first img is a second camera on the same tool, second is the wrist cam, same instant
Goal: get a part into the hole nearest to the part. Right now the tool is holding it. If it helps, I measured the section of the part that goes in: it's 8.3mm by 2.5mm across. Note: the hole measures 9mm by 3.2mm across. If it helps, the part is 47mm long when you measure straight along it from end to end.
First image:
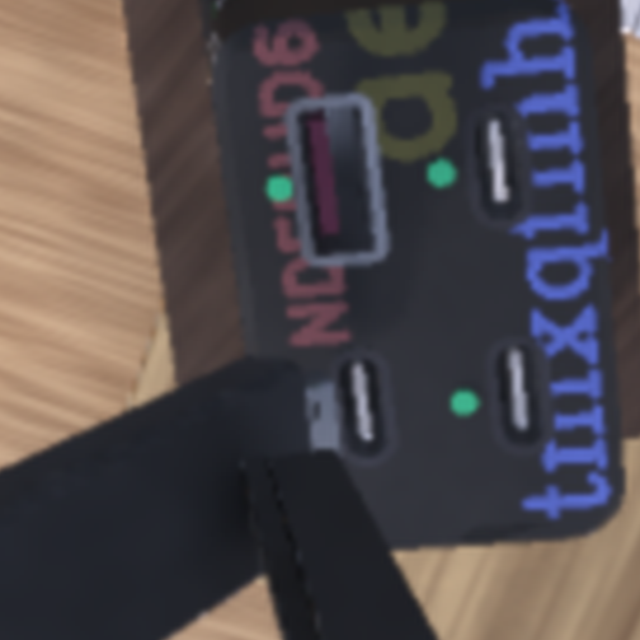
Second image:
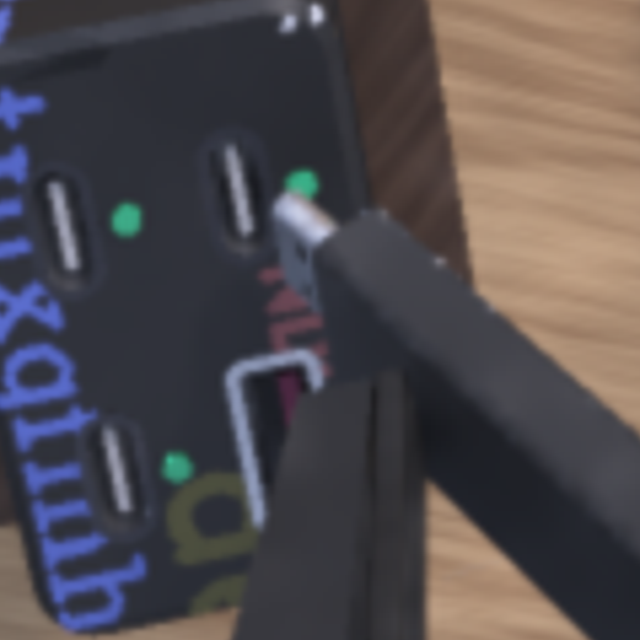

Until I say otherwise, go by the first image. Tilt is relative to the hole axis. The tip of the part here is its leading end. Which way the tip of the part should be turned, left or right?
It should be turned to the left.
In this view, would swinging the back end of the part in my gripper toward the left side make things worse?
Yes
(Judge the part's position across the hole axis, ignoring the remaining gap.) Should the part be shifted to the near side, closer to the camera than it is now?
No
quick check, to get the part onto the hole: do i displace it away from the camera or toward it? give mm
away from the camera, 1.6 mm
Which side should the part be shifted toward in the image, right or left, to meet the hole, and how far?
Right, 3.1 mm
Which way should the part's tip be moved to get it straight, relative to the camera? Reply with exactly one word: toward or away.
toward
